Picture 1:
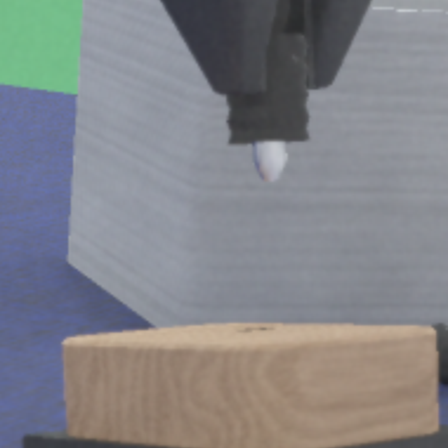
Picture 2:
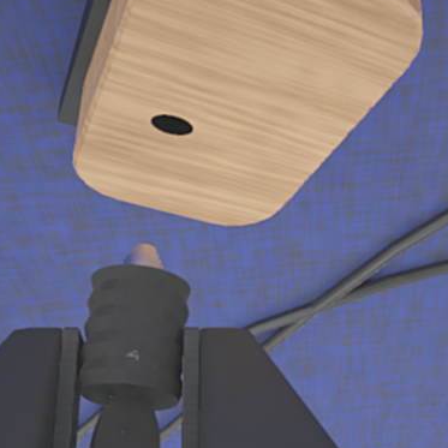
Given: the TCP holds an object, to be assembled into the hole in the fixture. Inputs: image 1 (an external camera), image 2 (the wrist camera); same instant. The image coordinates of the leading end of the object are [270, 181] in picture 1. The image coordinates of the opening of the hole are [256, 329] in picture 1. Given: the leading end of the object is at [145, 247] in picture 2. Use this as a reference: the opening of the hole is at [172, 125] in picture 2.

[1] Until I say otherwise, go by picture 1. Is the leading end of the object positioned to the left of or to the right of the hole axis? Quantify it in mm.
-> Right, 3.4 mm

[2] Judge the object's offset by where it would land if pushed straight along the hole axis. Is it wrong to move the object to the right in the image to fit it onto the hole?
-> Yes
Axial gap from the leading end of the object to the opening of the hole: 24.2 mm
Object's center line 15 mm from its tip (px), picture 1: [266, 87]

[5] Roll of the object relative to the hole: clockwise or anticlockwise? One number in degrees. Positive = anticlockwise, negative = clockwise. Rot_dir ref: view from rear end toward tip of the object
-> 1.4
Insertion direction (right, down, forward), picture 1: [0.05, 0.98, 0.21]
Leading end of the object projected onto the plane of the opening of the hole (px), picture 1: [276, 328]

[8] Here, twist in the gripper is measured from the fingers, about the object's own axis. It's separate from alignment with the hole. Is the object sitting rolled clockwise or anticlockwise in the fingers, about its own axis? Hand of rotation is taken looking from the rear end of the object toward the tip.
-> Clockwise

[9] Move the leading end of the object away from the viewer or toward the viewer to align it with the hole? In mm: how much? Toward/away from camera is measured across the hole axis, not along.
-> Toward, 0.4 mm
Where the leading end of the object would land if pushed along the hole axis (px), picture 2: [158, 113]
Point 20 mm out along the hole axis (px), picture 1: [251, 208]
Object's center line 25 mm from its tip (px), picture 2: [128, 412]
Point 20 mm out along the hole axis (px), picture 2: [162, 232]

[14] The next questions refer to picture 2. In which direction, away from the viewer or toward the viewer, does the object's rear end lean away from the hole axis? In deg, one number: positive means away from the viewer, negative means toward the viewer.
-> 0.0

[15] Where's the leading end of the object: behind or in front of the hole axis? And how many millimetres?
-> In front, 2.5 mm

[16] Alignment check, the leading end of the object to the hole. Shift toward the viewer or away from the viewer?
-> Away
